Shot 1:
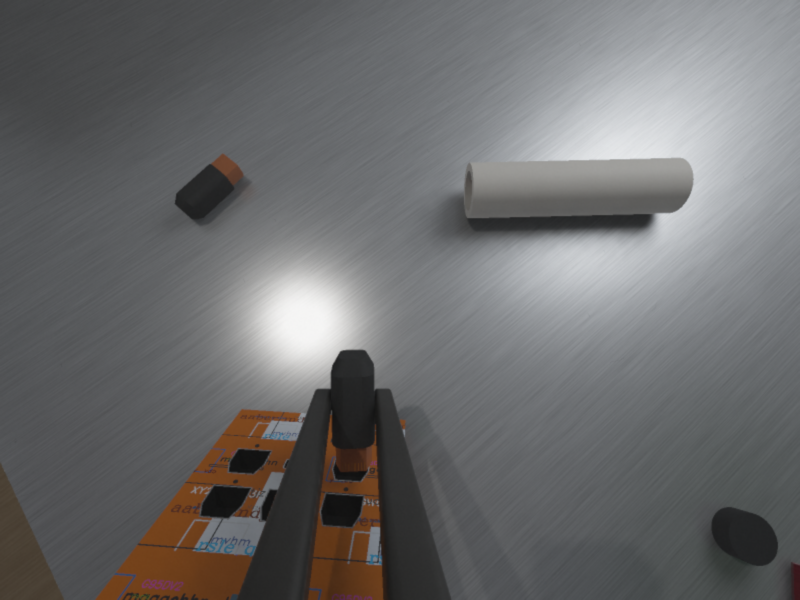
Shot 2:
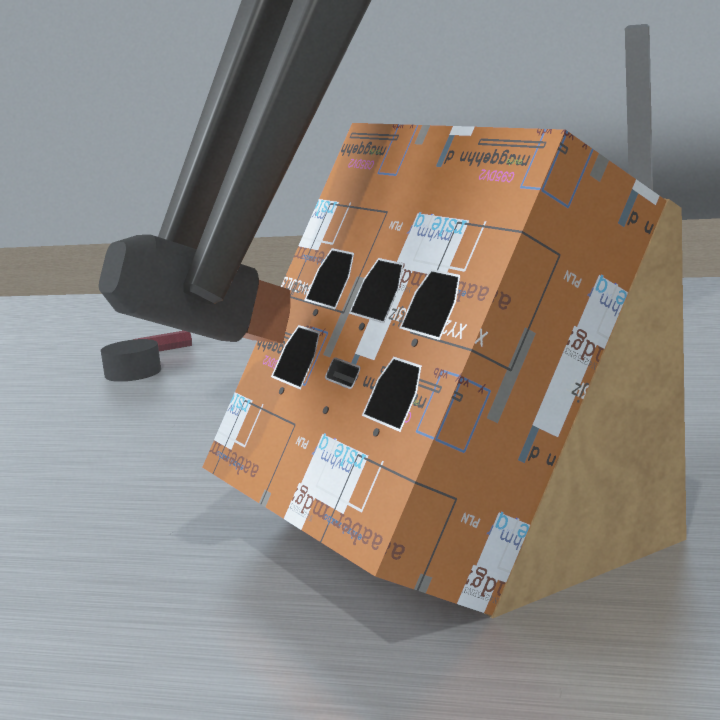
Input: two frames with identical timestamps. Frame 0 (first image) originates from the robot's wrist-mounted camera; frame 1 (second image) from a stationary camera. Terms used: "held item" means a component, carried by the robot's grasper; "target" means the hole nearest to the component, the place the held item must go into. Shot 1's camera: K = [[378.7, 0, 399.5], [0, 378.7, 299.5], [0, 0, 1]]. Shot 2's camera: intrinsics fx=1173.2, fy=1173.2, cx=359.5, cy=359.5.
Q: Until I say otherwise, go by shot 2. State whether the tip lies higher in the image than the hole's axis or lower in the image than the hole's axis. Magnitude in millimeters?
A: Higher, 7.1 mm
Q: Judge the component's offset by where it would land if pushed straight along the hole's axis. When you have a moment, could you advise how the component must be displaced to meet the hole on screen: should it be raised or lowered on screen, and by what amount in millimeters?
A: Lowered, 7.1 mm
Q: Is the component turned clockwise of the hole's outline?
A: No.
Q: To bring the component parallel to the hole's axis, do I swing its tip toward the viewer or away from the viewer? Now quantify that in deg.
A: Toward, 2.8°
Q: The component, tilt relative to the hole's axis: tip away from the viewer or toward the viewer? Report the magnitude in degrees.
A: Away, 2.8°
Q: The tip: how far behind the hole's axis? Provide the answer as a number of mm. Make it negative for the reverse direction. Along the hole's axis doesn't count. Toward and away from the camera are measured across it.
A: +2.8
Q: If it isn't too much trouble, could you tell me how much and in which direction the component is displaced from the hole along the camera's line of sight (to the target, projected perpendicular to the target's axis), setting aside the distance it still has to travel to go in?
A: 2.8 mm away from the camera
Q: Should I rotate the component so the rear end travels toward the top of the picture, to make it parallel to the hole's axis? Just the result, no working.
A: Yes
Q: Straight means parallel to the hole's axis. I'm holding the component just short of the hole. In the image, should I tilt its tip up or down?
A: Down
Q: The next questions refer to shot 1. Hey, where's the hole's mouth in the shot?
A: (350, 468)
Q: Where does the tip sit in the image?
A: (354, 461)
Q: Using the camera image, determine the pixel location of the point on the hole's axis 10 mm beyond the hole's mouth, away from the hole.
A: (351, 449)
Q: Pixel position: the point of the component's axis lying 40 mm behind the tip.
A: (353, 372)
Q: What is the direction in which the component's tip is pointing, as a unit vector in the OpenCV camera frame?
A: [-0.01, 0.99, 0.17]
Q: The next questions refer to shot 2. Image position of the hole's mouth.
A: (297, 355)
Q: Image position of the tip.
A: (274, 315)
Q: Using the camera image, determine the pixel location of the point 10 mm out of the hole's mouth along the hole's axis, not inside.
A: (267, 342)
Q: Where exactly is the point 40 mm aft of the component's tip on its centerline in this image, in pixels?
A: (140, 275)
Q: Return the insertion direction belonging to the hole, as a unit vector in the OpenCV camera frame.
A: [0.75, 0.35, 0.56]
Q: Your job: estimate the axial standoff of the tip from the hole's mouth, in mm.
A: 10.1 mm
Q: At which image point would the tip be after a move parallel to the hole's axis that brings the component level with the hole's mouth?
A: (303, 329)
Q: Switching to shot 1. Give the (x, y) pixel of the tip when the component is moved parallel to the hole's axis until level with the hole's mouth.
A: (353, 480)
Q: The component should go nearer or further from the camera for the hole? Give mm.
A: Further, 7.5 mm.
